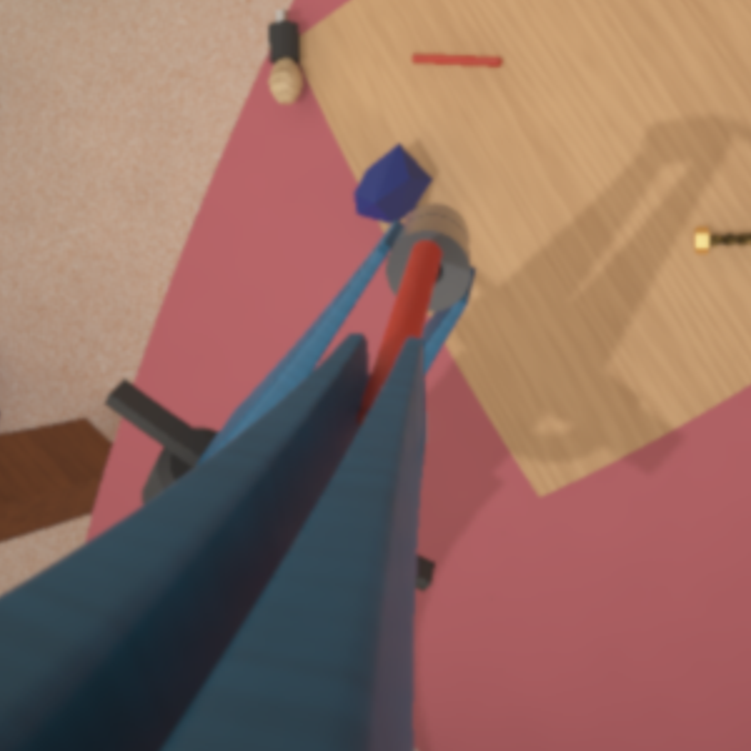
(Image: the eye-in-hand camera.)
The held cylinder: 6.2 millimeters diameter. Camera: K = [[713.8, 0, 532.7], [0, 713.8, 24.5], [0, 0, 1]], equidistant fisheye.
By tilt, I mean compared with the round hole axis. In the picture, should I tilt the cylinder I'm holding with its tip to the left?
Yes

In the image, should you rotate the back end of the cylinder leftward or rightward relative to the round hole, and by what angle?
Rightward, 5°

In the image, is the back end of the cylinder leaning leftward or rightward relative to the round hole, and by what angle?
Leftward, 5°

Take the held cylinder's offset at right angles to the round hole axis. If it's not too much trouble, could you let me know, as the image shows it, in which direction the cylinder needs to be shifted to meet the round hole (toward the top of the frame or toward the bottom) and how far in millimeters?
Toward the bottom of the frame, 5 mm

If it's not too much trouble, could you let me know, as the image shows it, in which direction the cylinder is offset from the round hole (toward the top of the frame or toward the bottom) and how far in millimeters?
Toward the top of the frame, 5 mm

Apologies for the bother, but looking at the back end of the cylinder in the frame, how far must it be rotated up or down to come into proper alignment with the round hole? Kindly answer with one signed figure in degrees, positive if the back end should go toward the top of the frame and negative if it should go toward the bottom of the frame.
+15°

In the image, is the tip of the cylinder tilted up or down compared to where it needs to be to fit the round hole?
up
